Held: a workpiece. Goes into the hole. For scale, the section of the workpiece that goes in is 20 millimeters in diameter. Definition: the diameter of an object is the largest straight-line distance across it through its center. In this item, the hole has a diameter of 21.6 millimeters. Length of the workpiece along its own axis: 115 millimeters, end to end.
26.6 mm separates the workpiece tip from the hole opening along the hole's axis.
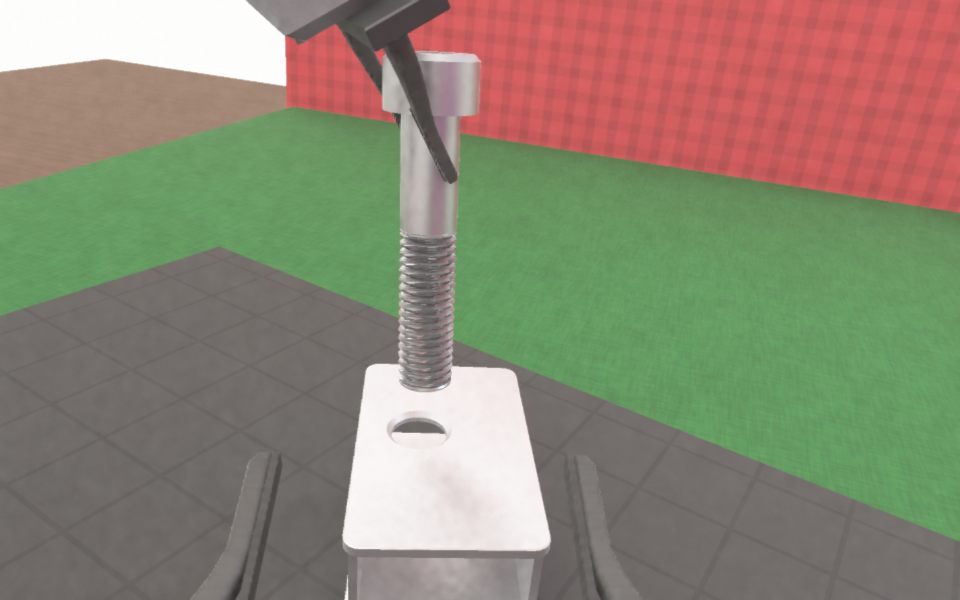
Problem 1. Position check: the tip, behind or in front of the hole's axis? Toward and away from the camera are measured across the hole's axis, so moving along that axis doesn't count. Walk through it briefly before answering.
Tip at x=425, y=381, hole at x=419, y=429
Gap along the axis ≈ 26.6 mm
Pushed straight in, it lands at x=421, y=440
Its miss has a component of 10.9 px toward the viewer
Scale that way ≈ 1.55 px/mm
Offset = 10.9 / 1.55 = 7.0 mm
So: in front

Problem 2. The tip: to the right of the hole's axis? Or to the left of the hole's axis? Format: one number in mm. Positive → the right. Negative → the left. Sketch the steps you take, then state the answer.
Tip at x=425, y=381, hole at x=419, y=429
Gap along the axis ≈ 26.6 mm
Pushed straight in, it lands at x=421, y=440
Its miss has a component of 3.0 px to the right
Scale that way ≈ 2.58 px/mm
Offset = 3.0 / 2.58 = 1.2 mm
So: 1.2

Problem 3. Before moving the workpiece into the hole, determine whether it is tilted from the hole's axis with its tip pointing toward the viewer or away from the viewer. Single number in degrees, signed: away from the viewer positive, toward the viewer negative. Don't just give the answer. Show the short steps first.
Tip at x=425, y=381
50 mm back along its center line: x=427, y=251
If it were straight, that would be at x=432, y=255
The difference has a component of 5.1 px away from the viewer
At about 1.1 px/mm, that's 5.1 / 1.1 = 4.6 mm
Its back end leans asin(4.6 / 50) = 5° that way, so its tip points toward the viewer
So: -5

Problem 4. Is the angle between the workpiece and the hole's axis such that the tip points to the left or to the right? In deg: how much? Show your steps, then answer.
Tip at x=425, y=381
50 mm back along its center line: x=427, y=251
If it were straight, that would be at x=432, y=255
The difference has a component of 5.0 px to the left
At about 2.93 px/mm, that's 5.0 / 2.93 = 1.7 mm
Its back end leans asin(1.7 / 50) = 2° that way, so its tip points to the right
So: 2° right

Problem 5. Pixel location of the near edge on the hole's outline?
x=418, y=446

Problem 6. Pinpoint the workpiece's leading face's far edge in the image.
x=425, y=370

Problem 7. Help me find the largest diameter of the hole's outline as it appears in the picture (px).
55

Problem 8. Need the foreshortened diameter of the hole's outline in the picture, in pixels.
33

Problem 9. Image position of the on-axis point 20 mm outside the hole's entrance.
x=421, y=386

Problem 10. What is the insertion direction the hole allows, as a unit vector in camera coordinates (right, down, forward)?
[-0.08, 0.90, 0.42]

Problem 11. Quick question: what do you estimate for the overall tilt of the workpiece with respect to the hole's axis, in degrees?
6
